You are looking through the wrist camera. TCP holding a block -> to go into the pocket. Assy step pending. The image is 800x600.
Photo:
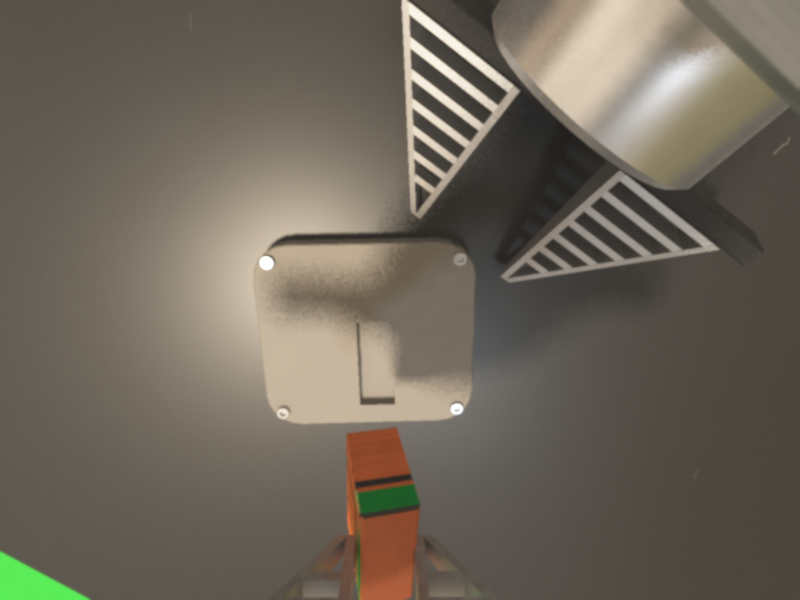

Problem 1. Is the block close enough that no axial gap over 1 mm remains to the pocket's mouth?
no

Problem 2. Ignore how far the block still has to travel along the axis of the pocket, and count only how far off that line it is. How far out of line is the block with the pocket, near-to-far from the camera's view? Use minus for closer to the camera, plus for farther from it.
+4 mm

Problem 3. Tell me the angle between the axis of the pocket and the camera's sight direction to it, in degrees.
26°

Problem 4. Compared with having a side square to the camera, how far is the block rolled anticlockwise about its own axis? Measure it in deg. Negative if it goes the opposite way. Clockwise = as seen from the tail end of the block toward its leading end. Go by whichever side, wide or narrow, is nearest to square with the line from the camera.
-9

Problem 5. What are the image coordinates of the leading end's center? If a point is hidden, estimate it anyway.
(370, 475)

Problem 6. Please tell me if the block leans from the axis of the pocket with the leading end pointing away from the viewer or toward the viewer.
toward

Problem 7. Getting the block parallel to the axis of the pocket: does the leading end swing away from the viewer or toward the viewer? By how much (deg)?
away, 10°

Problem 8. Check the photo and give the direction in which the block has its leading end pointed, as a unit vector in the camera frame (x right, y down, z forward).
[-0.23, -0.48, 0.85]

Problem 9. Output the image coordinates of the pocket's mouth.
(376, 364)

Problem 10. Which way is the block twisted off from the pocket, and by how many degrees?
Clockwise, 2°

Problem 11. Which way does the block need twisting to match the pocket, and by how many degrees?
Counterclockwise, 2°

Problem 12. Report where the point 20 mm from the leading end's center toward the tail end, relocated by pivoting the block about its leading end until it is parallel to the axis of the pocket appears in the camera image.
(366, 537)

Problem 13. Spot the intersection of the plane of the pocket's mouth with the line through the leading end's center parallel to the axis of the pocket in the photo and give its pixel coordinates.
(376, 376)

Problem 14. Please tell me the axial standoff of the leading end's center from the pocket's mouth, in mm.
54 mm

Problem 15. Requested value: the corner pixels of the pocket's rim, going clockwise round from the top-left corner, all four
(356, 322), (393, 321), (395, 404), (360, 405)

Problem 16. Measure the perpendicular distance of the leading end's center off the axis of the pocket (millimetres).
4 mm
